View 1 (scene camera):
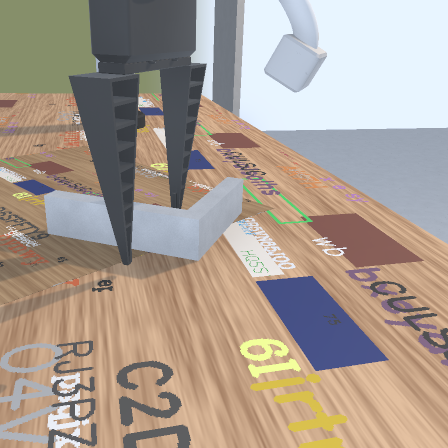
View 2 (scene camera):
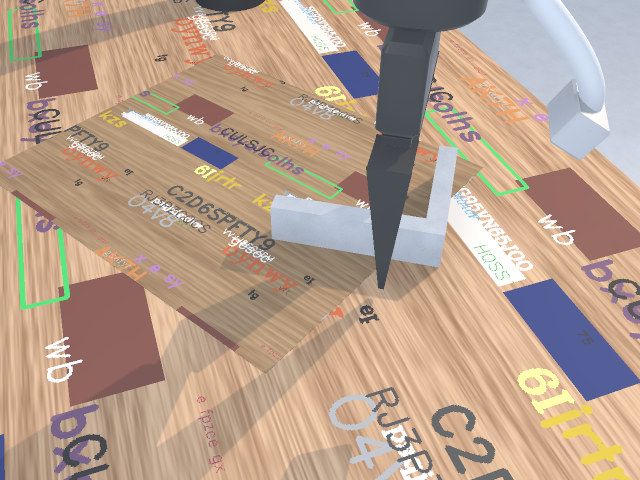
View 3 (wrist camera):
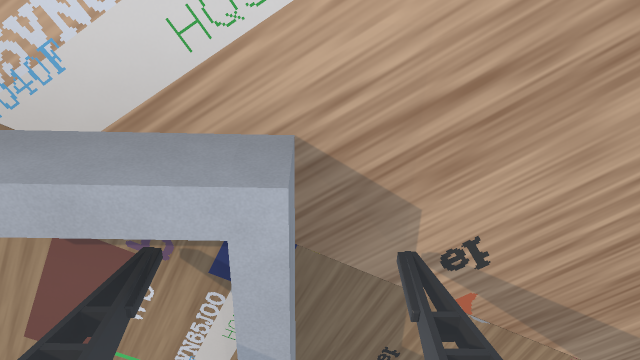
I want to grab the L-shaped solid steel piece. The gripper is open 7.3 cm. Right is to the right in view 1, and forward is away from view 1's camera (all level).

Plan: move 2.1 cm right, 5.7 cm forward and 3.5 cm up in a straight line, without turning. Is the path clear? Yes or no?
No
